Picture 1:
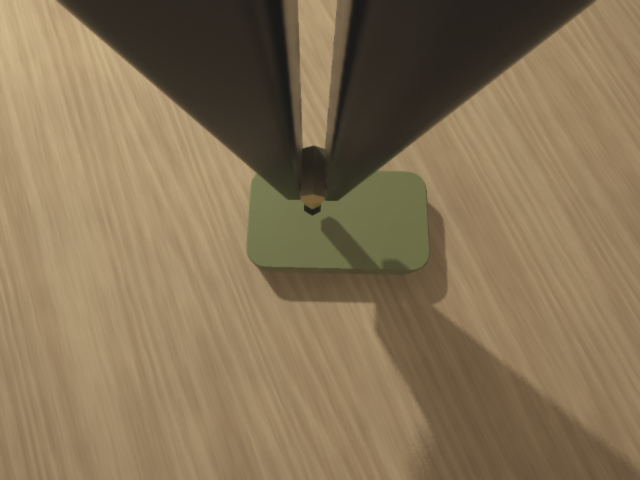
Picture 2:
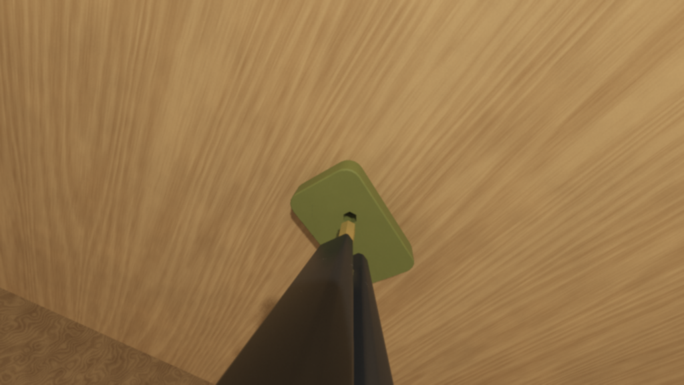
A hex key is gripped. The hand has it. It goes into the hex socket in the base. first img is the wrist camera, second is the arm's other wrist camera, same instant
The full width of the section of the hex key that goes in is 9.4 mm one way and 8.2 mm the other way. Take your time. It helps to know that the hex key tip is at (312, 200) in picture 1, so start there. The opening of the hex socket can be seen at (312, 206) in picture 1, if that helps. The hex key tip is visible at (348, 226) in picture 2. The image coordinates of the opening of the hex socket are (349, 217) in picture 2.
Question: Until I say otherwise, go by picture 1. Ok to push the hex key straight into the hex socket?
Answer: Yes. It's lined up and straight, so push it straight in.
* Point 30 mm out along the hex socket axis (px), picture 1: (312, 183)
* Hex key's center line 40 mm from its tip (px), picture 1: (313, 161)
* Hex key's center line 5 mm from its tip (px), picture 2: (347, 231)
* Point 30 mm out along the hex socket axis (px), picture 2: (344, 248)
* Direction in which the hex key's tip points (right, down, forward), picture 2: [0.12, -0.47, 0.88]
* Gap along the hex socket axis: 9.4 mm
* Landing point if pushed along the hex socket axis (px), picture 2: (350, 217)
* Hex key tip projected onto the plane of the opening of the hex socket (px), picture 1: (312, 206)
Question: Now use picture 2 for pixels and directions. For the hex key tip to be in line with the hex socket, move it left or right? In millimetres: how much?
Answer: Left, 0.1 mm
